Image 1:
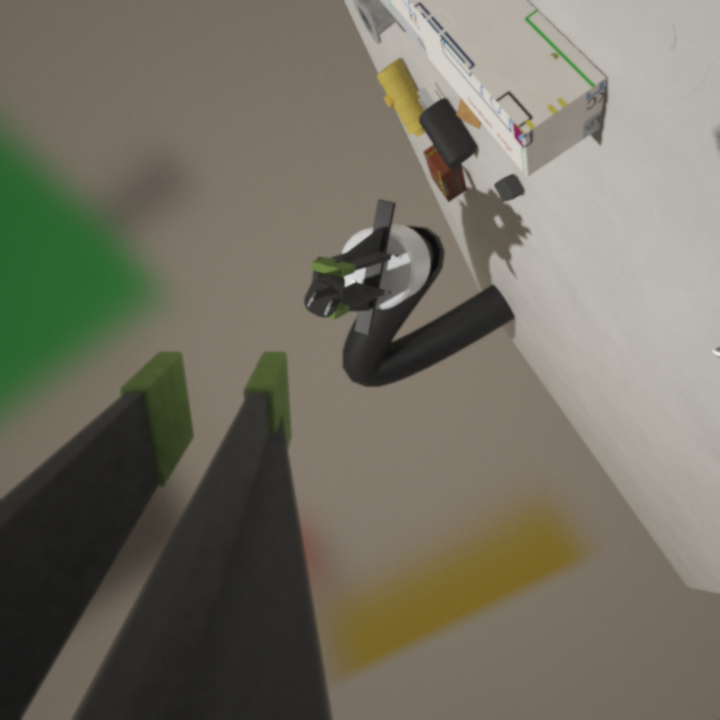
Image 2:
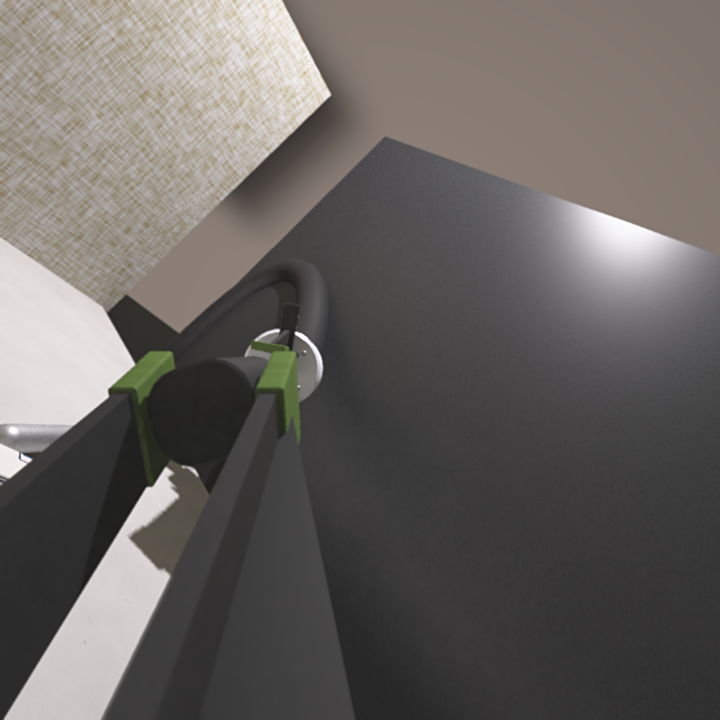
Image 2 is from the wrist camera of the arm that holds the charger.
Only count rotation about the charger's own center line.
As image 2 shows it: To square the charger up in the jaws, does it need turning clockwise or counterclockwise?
clockwise

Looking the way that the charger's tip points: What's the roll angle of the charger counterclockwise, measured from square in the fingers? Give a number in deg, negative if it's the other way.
17

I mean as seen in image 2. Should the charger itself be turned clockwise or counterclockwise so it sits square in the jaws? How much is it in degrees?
17 degrees clockwise
